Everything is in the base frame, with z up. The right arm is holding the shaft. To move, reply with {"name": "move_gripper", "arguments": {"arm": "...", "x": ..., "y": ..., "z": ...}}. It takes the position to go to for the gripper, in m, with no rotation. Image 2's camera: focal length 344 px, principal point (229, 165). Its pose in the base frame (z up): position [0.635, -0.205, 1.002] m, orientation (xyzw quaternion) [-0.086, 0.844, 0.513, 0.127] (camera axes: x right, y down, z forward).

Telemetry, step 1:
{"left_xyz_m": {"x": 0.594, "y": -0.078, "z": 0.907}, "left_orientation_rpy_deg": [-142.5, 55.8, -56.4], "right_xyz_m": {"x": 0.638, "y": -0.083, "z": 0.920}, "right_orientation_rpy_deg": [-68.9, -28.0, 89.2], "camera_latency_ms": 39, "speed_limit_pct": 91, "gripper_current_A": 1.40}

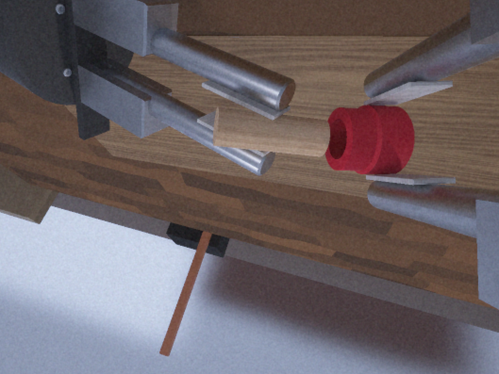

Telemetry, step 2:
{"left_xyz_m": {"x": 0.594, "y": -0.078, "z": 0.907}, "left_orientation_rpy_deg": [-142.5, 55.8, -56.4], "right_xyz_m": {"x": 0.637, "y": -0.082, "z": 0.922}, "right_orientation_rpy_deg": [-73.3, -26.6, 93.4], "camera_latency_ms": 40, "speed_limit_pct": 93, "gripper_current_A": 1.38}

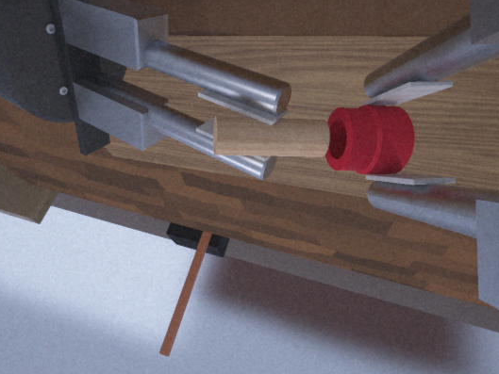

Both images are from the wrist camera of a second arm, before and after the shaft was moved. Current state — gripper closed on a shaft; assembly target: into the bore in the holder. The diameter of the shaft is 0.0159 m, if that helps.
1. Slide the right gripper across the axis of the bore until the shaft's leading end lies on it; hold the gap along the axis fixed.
{"name": "move_gripper", "arguments": {"arm": "right", "x": 0.637, "y": -0.082, "z": 0.922}}

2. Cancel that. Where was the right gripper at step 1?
{"x": 0.638, "y": -0.083, "z": 0.920}
